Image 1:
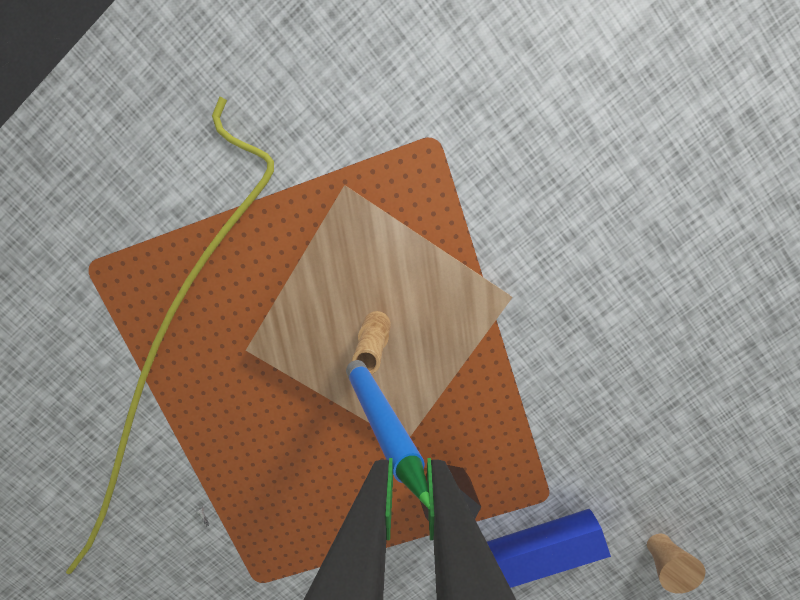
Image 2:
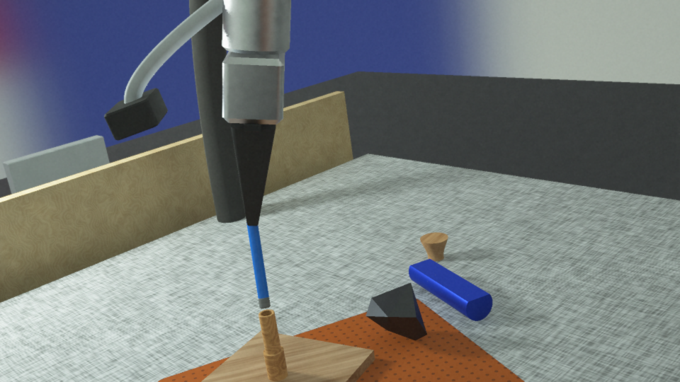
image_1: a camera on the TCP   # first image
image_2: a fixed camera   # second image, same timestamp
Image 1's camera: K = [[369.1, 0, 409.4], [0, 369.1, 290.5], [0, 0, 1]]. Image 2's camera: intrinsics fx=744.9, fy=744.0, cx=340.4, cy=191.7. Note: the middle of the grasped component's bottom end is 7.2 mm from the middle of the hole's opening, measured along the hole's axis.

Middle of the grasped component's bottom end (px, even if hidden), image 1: [355, 368]
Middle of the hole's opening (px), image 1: [365, 362]
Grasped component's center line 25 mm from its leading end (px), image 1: [367, 391]
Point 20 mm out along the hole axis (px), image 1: [360, 380]
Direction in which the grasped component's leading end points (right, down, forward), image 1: [-0.34, -0.19, 0.92]
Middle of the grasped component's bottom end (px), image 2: [265, 307]
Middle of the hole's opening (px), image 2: [266, 313]
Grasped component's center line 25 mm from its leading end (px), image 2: [260, 279]
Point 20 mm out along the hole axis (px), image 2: [262, 292]
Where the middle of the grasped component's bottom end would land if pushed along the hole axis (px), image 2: [266, 315]
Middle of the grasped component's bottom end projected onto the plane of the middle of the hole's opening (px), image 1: [357, 362]
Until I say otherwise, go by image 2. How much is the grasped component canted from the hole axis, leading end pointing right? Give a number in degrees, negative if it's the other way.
-2
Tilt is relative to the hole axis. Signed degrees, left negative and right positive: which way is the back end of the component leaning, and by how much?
+2°
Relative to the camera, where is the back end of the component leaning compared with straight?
Away from the camera
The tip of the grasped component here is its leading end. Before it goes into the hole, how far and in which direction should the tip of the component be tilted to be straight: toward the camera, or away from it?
20° away from the camera
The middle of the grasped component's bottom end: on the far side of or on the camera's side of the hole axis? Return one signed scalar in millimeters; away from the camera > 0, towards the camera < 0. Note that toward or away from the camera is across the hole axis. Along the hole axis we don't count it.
-4
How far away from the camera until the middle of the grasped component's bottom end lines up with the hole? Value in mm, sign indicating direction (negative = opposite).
4
